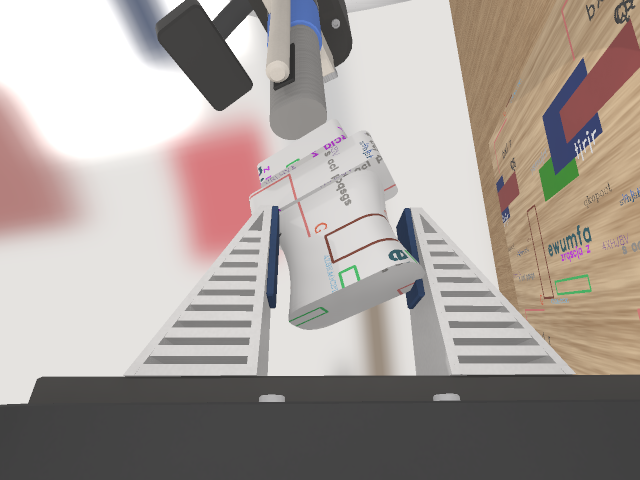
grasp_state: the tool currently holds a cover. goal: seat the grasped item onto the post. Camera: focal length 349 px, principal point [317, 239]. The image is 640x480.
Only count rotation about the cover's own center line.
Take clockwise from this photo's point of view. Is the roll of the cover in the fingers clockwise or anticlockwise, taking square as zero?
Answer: Anticlockwise
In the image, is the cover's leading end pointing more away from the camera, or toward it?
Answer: Away
